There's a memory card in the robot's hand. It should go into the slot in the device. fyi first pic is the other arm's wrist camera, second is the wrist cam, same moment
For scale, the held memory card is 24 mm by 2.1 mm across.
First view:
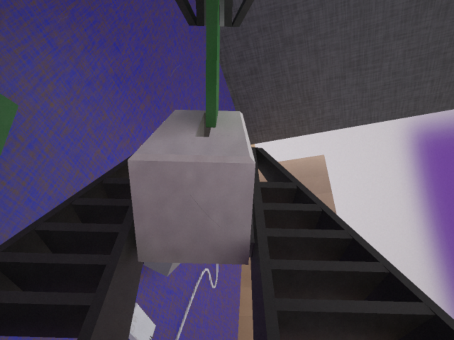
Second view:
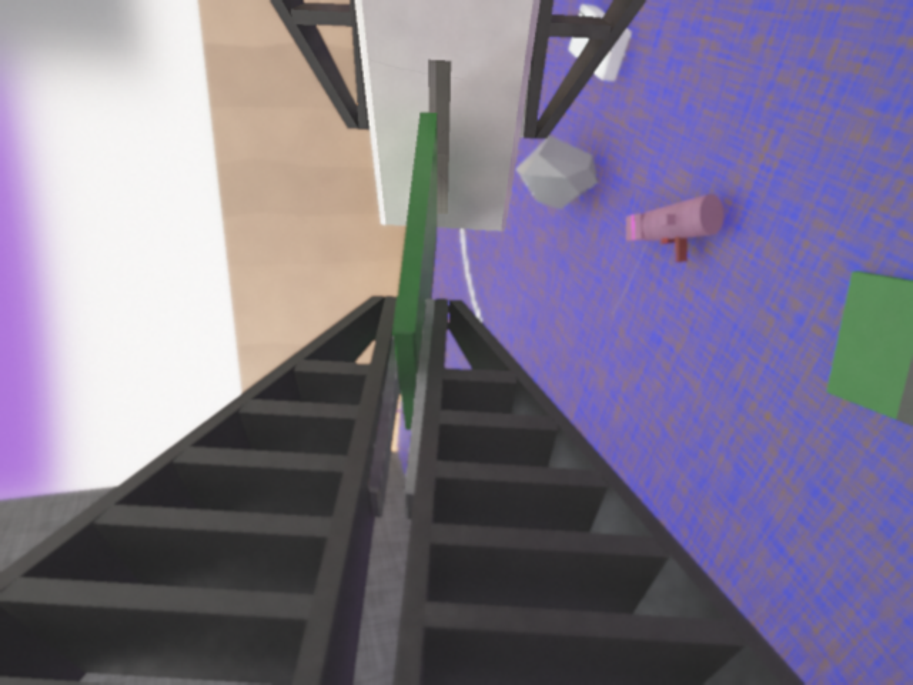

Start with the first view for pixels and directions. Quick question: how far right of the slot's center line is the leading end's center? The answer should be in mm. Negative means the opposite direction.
+2

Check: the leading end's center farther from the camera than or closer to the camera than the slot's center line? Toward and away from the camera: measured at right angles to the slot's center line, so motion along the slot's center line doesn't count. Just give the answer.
Farther

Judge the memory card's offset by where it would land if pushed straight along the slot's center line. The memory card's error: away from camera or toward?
Away from the camera.

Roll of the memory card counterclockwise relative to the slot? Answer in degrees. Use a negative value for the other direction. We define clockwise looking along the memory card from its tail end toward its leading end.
0
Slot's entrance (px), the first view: (206, 122)
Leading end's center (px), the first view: (213, 116)
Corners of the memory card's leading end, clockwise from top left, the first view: (211, 108), (218, 108), (215, 127), (205, 127)
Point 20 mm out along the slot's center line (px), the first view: (206, 23)
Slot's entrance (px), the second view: (439, 147)
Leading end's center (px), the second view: (429, 184)
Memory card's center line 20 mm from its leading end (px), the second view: (417, 301)
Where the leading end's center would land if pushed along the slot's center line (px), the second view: (429, 183)
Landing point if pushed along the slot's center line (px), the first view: (213, 117)
